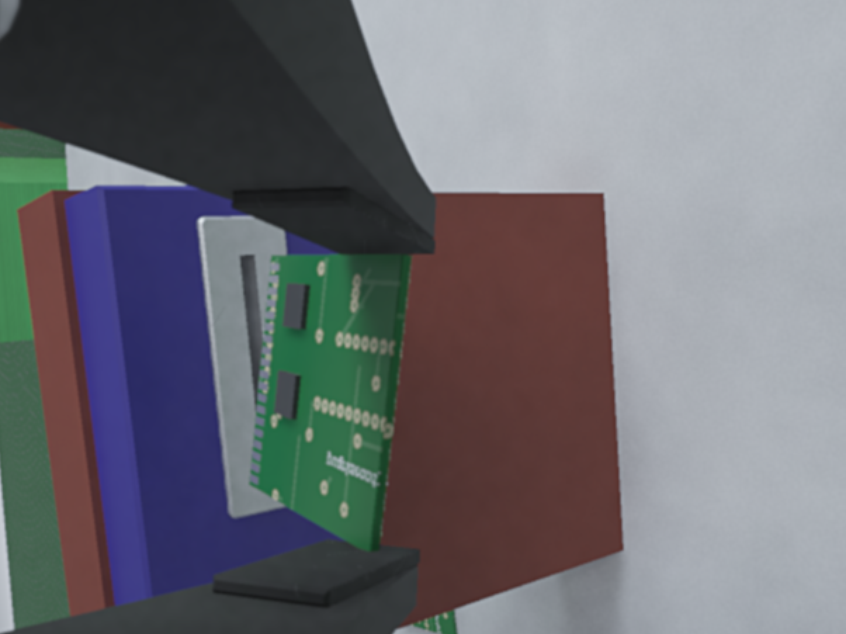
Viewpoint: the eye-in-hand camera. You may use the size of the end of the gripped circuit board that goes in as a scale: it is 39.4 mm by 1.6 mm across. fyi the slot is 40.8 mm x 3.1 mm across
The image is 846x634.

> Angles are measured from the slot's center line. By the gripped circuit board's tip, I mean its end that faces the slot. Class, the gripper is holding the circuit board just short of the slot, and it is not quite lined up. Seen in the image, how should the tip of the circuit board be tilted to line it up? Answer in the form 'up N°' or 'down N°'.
down 5°
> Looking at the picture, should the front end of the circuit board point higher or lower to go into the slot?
lower
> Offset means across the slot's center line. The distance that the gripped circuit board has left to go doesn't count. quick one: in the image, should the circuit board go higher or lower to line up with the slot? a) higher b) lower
a
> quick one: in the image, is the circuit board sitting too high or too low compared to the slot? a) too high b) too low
b
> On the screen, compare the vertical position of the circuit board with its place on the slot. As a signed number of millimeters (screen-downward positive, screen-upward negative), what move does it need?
-0.9 mm
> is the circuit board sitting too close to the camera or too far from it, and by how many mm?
too close to the camera, 4.7 mm
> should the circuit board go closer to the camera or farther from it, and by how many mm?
farther from the camera, 4.7 mm
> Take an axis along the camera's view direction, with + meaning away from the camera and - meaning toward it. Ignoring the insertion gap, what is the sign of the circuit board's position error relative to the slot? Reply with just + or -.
-
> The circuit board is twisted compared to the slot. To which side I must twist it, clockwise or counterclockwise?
Counterclockwise
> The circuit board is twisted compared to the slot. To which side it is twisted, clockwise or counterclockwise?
Clockwise
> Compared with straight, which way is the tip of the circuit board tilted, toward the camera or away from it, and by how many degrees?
Away from the camera, 4°
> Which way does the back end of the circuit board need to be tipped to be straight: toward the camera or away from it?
The back end needs to be tipped away from the camera.
